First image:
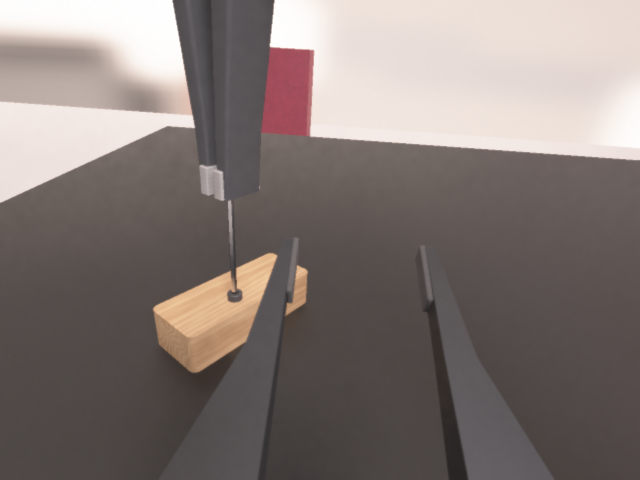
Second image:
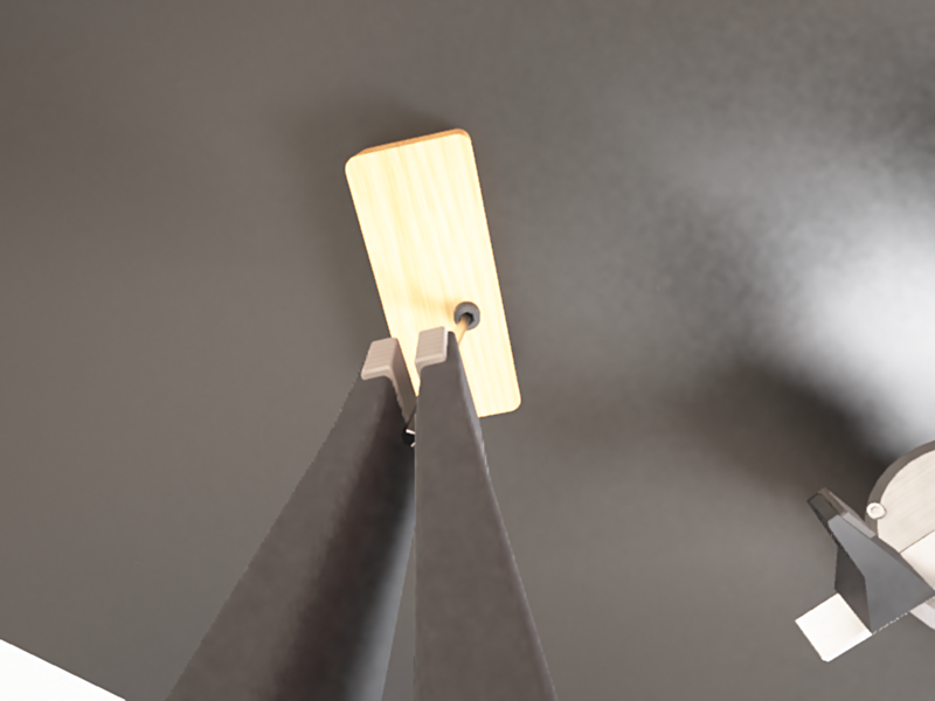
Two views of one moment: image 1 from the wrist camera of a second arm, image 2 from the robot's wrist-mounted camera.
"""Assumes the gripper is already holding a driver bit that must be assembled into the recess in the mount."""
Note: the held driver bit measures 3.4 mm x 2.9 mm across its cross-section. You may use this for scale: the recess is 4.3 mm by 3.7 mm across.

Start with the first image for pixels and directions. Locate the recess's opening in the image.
(234,292)

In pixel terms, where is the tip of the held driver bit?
(234,291)

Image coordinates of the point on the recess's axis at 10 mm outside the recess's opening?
(234,276)

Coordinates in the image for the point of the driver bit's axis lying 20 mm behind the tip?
(232,256)

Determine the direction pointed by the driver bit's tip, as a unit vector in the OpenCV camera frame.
[-0.03, 0.95, 0.30]

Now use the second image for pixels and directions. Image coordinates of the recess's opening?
(467,318)

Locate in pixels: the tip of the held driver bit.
(465,319)

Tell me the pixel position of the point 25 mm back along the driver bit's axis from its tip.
(452,346)

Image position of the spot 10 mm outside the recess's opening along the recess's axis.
(467,331)

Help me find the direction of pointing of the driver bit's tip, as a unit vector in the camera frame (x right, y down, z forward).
[0.13, -0.33, 0.93]

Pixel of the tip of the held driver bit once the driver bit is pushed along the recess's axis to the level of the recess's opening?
(465,318)

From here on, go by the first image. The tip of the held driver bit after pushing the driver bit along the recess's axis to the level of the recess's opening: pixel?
(234,291)

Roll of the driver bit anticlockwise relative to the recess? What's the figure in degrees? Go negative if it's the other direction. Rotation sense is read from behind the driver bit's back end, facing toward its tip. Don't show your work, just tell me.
2

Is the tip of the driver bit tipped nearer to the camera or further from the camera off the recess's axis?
Nearer

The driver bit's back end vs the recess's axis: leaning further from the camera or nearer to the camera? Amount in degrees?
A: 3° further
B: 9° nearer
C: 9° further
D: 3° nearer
C

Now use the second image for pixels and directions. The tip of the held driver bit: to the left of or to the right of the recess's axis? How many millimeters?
0.6 mm left
